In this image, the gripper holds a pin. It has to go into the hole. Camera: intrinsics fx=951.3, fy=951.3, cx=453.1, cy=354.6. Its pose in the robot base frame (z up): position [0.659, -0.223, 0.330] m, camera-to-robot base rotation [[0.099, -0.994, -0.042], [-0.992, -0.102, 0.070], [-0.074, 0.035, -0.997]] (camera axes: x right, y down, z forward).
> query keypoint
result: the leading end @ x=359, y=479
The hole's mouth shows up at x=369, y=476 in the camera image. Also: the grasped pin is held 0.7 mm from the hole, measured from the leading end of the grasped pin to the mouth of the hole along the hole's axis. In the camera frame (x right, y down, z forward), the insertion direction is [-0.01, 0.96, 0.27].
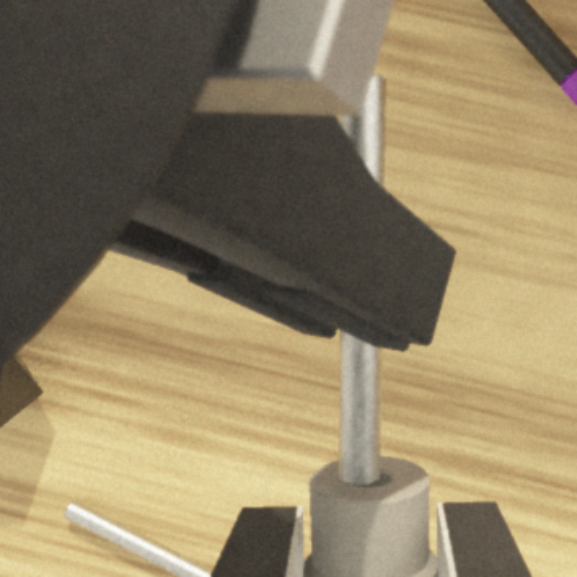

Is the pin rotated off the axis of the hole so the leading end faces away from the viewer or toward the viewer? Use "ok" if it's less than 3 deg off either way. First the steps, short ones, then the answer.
If it were straight, the pin would be seen about 67° from end-on
It's seen about 69° from end-on
Its tail end leans 69 - 67 = 2° away from the viewer, so its leading end points toward the viewer
=> ok
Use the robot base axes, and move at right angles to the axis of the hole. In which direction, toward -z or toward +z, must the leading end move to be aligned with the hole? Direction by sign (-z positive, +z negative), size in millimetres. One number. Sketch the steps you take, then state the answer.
Move to the right ≈ 1.6 mm, along [0.11, -0.98, -0.17]
Move away from the viewer ≈ 2.5 mm, along [0.22, 0.19, -0.96]
z: 1.6 × -0.17 + 2.5 × -0.96 = -2.7 mm
=> 2.7
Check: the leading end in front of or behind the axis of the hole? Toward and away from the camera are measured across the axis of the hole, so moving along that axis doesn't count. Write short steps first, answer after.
Leading end at x=359, y=479, hole at x=369, y=476
Gap along the axis ≈ 0.7 mm
Pushed straight in, it lands at x=359, y=483
Its miss has a component of 6.1 px toward the viewer
Scale that way ≈ 2.41 px/mm
Offset = 6.1 / 2.41 = 2.5 mm
=> in front
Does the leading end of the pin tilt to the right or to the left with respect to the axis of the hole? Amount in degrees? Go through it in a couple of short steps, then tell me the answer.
Leading end at x=359, y=479
50 mm back along its center line: x=362, y=165
If it were straight, that would be at x=354, y=166
The difference has a component of 8.6 px to the right
At about 6.73 px/mm, that's 8.6 / 6.73 = 1.3 mm
Its tail end leans asin(1.3 / 50) = 1° that way, so its leading end points to the left
=> 1 deg left
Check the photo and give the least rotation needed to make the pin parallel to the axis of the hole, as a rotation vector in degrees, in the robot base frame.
[0, -2, 1]
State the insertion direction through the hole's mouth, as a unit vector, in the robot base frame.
[-0.97, -0.07, -0.23]
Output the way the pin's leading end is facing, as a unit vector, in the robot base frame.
[-0.98, -0.05, -0.20]
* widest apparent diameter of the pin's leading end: 35 px
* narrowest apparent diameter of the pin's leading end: 12 px
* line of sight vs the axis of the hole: 67 deg
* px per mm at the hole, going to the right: 6.1
